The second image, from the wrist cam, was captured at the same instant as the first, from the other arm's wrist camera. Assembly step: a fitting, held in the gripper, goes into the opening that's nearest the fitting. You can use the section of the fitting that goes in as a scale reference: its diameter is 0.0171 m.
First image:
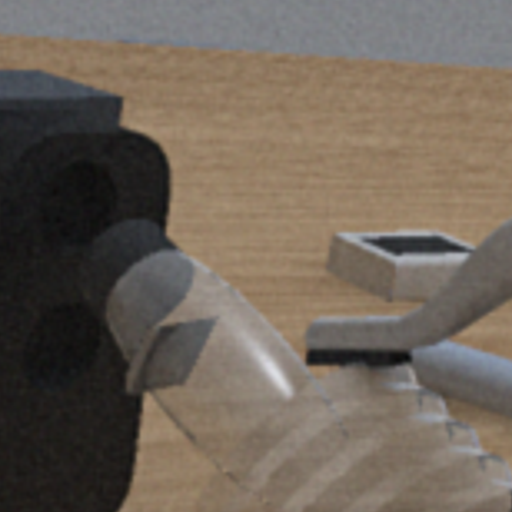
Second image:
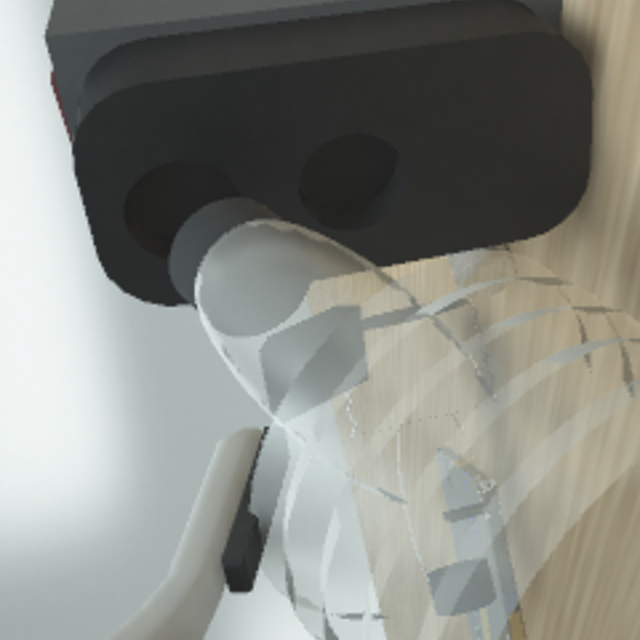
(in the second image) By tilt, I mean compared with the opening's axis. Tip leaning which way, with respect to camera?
Away from the camera.
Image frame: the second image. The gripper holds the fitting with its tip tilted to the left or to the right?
The tip is tilted to the left.
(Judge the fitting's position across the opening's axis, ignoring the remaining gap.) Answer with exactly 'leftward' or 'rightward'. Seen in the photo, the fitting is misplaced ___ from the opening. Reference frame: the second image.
rightward
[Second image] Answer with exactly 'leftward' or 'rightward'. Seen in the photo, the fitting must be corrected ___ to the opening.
leftward
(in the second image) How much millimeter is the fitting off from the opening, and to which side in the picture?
5.0 mm to the right
